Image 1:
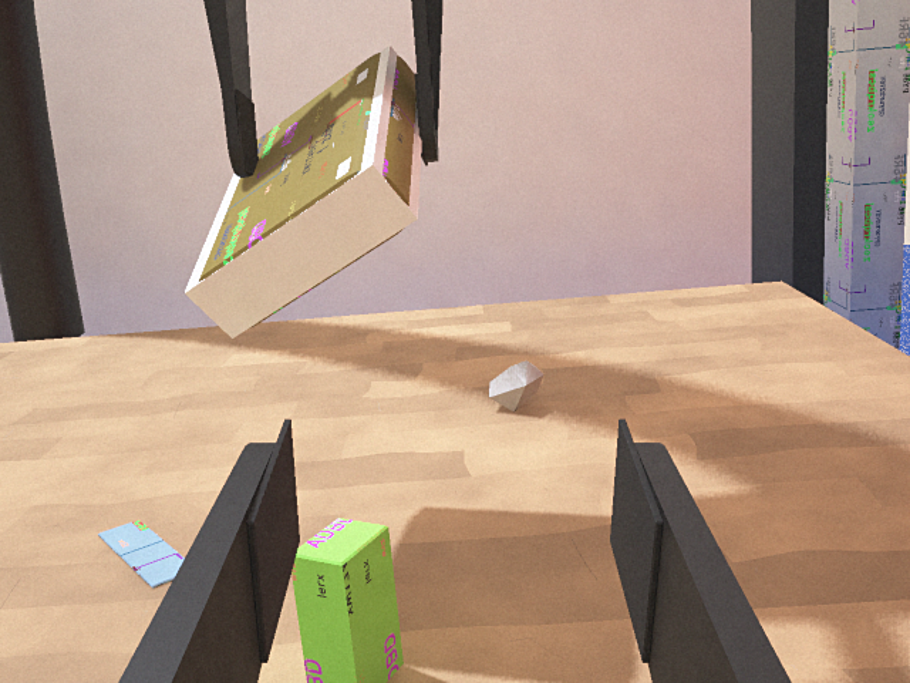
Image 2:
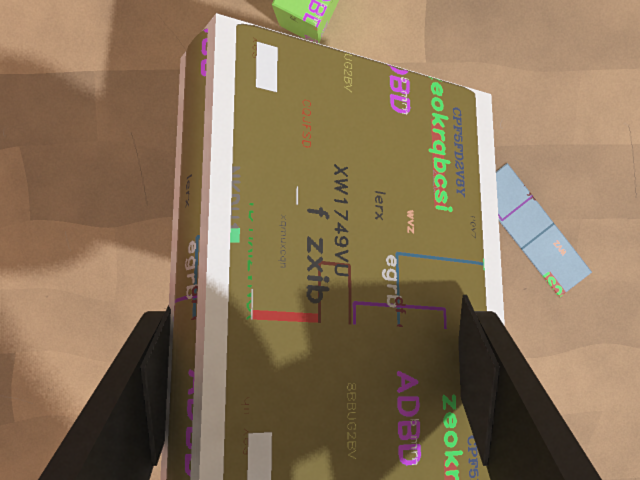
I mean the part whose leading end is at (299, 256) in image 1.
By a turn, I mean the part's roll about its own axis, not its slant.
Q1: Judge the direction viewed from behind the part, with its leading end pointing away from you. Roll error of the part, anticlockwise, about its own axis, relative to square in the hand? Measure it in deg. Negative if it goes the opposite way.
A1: -30
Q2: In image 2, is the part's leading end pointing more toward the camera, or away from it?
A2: away
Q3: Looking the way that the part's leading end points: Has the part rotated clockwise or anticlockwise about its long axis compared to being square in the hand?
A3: clockwise
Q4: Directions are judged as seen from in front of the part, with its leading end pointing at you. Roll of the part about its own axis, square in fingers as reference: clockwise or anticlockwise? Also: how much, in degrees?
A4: anticlockwise, 30°
